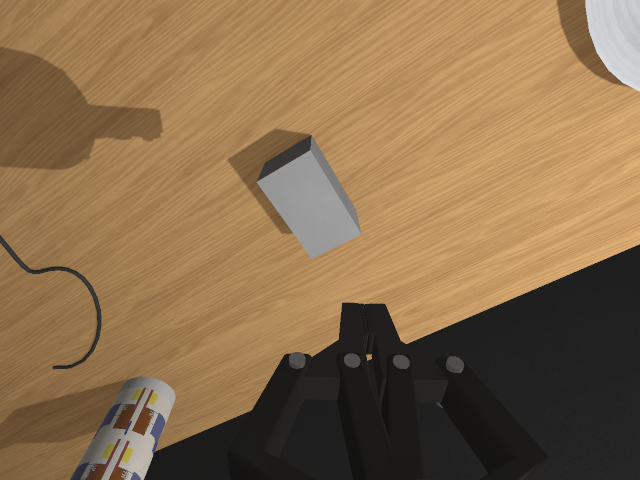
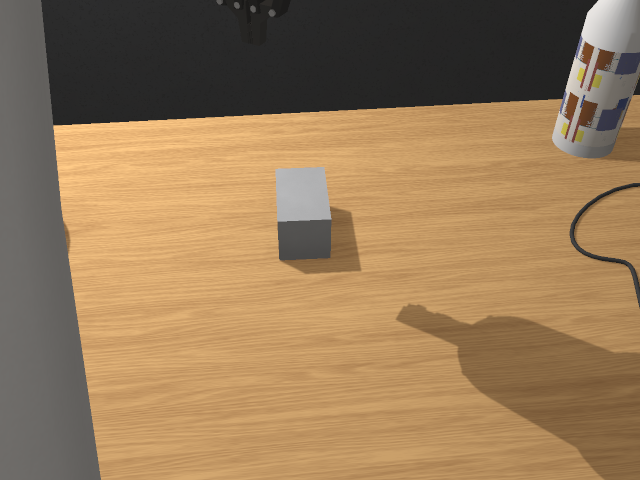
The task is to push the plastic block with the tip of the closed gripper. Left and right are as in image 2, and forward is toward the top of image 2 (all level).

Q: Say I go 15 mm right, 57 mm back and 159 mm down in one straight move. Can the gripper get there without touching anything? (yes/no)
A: yes
